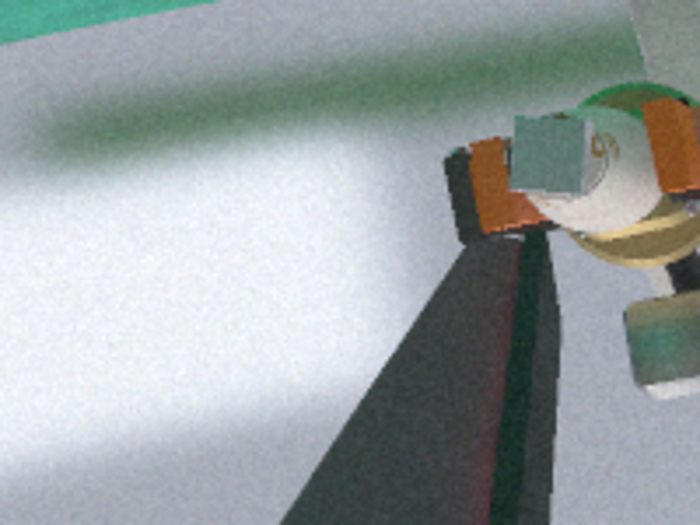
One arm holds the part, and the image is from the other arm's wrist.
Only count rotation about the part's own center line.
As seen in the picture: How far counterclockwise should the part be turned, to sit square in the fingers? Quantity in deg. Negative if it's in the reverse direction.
+16

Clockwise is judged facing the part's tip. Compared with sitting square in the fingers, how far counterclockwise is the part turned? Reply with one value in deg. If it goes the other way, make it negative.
-16

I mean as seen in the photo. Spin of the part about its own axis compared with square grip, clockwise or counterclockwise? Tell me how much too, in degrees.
16° clockwise

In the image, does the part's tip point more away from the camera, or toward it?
toward

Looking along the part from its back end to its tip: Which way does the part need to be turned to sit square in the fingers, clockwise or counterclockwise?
clockwise
